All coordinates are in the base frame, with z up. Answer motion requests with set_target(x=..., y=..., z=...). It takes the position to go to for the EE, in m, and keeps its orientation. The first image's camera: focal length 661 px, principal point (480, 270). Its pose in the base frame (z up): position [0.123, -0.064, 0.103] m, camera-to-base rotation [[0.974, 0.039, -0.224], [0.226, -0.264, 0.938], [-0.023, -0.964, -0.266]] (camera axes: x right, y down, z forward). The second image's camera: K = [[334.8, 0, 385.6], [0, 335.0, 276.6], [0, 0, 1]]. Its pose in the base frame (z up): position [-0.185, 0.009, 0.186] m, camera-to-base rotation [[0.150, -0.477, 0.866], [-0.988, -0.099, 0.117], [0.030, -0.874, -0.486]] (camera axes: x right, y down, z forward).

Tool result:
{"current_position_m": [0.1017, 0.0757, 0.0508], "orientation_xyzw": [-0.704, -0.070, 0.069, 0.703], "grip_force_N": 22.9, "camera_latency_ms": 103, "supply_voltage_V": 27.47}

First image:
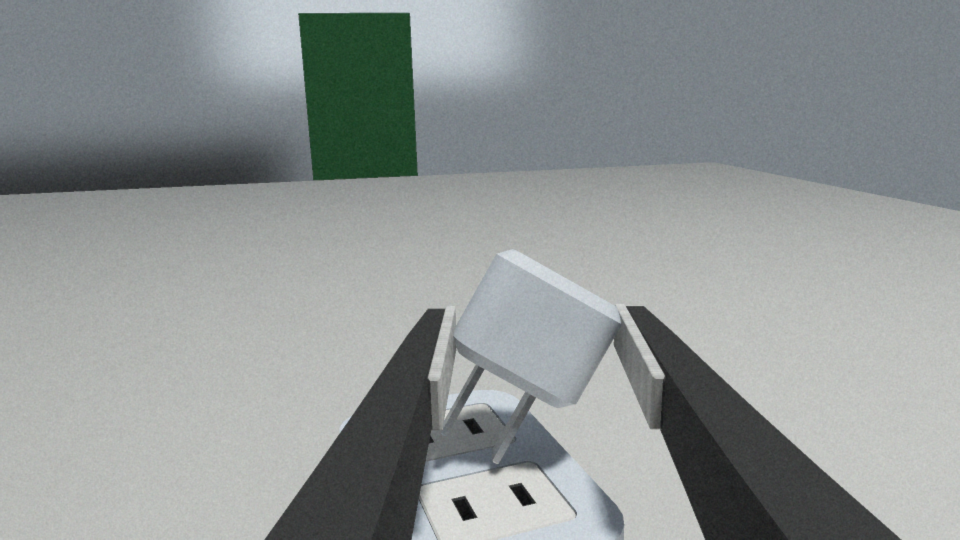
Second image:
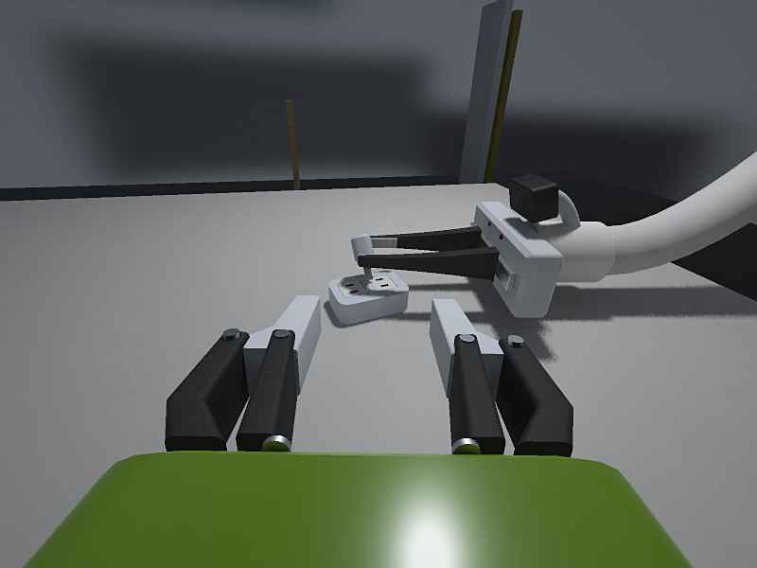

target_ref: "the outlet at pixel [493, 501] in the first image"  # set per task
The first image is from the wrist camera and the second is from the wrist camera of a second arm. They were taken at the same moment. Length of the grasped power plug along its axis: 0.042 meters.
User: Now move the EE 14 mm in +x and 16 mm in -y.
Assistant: set_target(x=0.1157, y=0.0597, z=0.0508)
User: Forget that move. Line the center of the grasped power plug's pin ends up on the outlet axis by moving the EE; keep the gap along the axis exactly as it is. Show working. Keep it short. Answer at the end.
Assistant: Now at [0.1017, 0.0757, 0.0508]
Move by [0.0077, -0.0107, 0.0000]
x: 0.1017 + 0.0077 = 0.1094
y: 0.0757 - 0.0107 = 0.0650
z: 0.0508 + 0.0000 = 0.0508
Answer: set_target(x=0.1094, y=0.0650, z=0.0508)
